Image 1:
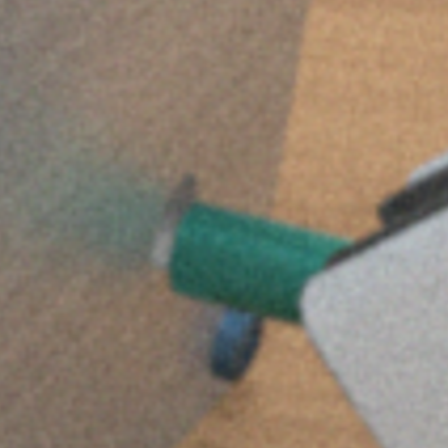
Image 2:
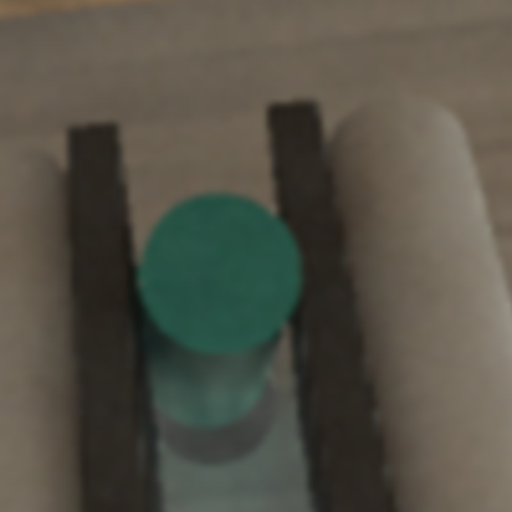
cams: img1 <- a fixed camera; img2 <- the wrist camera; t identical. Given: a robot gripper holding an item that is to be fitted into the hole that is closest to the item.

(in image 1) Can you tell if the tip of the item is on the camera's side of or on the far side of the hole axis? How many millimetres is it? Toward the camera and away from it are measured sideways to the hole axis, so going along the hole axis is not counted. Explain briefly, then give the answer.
Leading end at (188, 247), hole at (175, 221)
Gap along the axis ≈ 1.2 mm
Pushed straight in, it lands at (172, 242)
Its miss has a component of 4.0 px away from the camera
Scale that way ≈ 4.4 px/mm
Offset = 4.0 / 4.4 = 0.9 mm
Final answer: Far side, 0.9 mm
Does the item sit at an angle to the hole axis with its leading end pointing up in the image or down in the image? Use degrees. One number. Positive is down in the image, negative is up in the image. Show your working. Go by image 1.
Leading end at (188, 247)
10 mm back along its center line: (330, 284)
If it were straight, that would be at (330, 295)
The difference has a component of 10.0 px up in the image
At about 15.49 px/mm, that's 10.0 / 15.49 = 0.6 mm
Its back end leans asin(0.6 / 10) = 3° that way, so its leading end points down in the image
Final answer: +3
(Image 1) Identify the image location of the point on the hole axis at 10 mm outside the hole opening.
(317, 268)
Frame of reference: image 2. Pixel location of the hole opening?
(211, 399)
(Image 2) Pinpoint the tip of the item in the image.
(205, 363)
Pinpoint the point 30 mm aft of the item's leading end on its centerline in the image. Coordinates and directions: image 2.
(216, 294)
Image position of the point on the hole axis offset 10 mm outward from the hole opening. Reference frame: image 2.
(206, 362)
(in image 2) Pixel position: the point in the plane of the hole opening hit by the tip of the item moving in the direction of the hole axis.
(205, 367)
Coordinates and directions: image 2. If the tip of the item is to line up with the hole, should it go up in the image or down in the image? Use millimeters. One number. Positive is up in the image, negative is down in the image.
-1.6
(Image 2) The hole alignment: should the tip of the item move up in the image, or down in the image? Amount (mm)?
Down, 1.6 mm
